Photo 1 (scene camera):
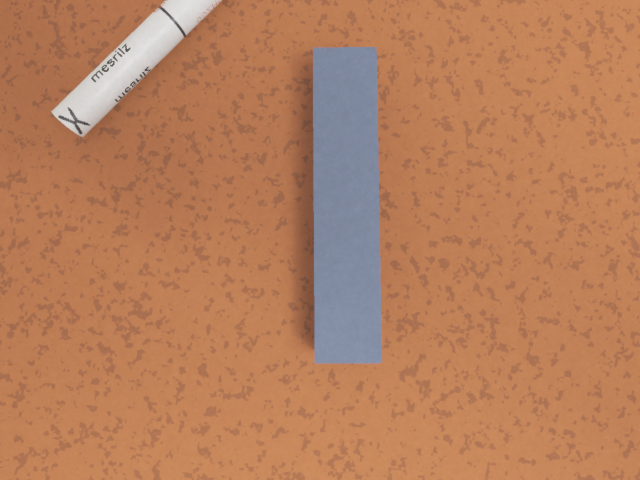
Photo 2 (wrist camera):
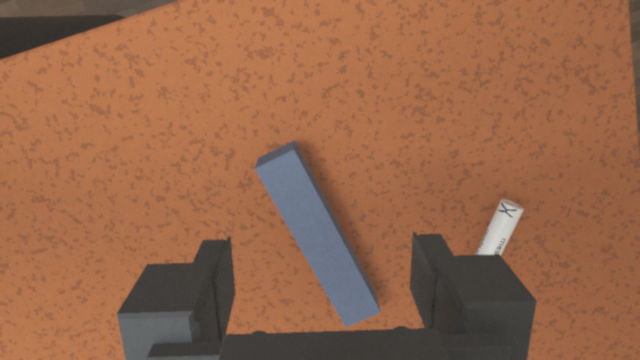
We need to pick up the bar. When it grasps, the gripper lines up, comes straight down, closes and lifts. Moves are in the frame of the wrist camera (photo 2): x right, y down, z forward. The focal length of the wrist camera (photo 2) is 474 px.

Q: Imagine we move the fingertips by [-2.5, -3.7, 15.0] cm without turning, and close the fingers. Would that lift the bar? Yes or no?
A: Yes

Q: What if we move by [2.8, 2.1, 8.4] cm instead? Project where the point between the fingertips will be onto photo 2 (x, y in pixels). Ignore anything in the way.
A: [374, 274]

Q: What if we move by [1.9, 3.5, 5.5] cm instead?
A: [362, 316]
